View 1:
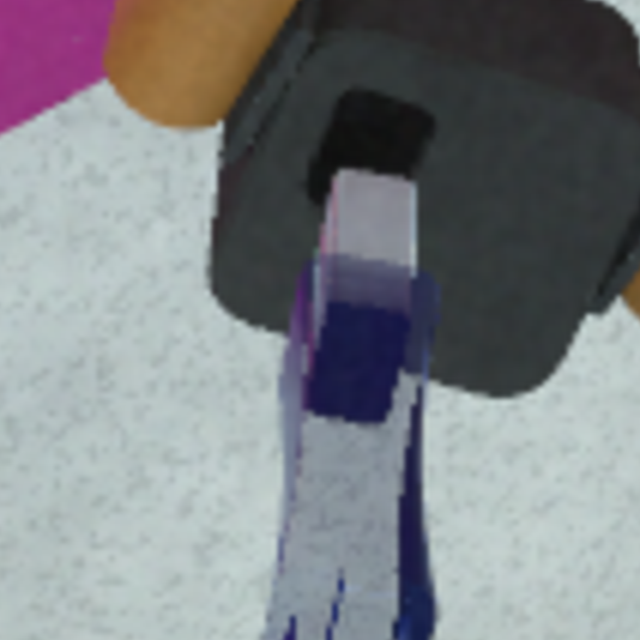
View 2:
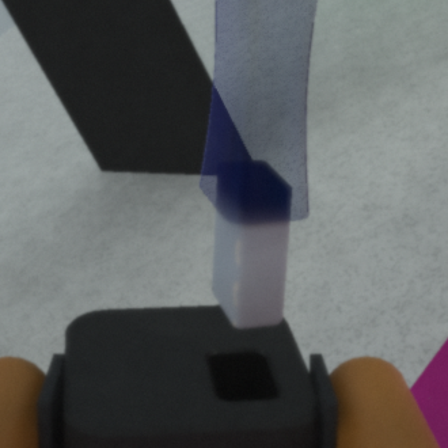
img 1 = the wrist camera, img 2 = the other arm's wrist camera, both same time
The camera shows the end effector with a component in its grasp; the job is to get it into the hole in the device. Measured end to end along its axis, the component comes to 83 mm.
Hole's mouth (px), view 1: (366,160)
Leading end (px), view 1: (364,226)
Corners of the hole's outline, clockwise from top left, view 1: (346,87), (437,116), (386,230), (297,202)
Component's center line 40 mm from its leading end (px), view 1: (346,581)
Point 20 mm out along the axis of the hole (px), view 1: (361,312)
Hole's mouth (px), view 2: (242,373)
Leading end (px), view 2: (246,307)
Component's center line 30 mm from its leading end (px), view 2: (260,71)
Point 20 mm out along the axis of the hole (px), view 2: (248,228)
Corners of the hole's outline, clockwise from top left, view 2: (206,351), (264,348), (281,397), (219,400)
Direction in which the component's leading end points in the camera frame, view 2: [-0.03, 0.94, 0.34]
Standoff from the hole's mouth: 9.5 mm
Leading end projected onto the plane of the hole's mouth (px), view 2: (243,374)
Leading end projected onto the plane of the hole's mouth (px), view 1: (366,158)

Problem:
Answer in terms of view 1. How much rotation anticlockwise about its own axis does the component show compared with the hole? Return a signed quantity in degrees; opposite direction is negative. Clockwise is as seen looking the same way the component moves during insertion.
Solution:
+9.4

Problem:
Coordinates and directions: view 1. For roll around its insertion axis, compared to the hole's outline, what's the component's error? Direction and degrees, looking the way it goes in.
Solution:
Counterclockwise 9.4°

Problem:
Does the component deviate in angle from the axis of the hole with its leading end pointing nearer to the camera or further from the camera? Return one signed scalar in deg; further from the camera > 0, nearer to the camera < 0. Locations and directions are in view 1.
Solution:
+1.1

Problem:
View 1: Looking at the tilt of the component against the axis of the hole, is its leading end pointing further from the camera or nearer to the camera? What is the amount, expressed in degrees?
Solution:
Further, 1.1°

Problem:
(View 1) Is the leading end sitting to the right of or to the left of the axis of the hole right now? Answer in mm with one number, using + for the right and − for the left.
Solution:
0.0

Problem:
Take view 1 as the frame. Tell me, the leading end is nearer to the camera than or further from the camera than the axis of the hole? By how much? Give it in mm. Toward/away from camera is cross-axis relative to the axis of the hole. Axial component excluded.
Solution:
Nearer, 0.2 mm

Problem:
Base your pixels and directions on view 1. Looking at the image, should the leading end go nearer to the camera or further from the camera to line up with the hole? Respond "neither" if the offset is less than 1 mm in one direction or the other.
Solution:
neither

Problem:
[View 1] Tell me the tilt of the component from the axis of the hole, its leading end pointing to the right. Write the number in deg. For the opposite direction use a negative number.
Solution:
+0.6

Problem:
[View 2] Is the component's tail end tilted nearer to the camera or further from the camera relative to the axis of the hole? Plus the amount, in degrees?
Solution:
Nearer, 0.7°
